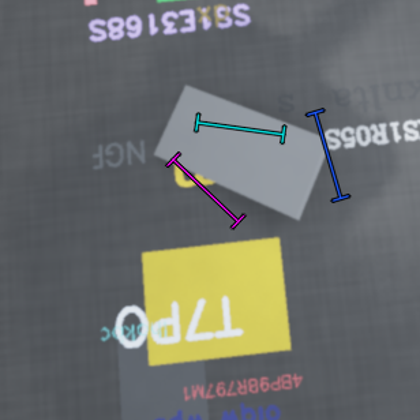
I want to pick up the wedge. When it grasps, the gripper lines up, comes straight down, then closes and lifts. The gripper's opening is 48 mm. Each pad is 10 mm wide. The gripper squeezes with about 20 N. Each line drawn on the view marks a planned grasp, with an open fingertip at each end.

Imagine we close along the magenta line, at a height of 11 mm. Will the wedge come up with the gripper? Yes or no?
No
